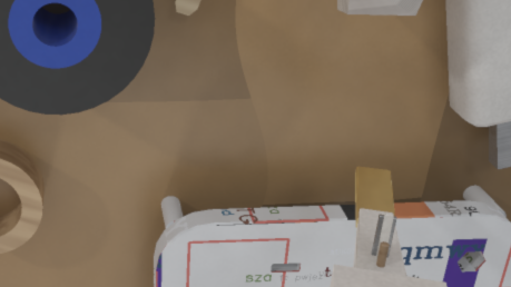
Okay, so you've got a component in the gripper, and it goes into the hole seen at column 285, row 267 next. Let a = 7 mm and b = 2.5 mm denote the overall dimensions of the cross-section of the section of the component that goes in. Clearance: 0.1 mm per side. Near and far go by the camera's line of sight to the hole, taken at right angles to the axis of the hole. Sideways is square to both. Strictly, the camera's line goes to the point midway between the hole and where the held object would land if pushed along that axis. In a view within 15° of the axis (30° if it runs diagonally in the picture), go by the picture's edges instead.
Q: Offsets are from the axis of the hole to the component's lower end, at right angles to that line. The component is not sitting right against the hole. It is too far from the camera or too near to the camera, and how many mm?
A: Too near to the camera, by 20 mm.
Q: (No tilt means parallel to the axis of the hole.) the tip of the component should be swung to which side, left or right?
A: left
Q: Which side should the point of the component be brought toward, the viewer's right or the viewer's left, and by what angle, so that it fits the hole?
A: The viewer's left, 16°
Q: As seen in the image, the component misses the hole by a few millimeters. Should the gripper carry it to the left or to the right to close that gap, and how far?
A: To the left, 28 mm
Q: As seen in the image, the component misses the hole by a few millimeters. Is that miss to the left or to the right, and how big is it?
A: To the right, 28 mm
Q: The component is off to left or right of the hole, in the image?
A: Right
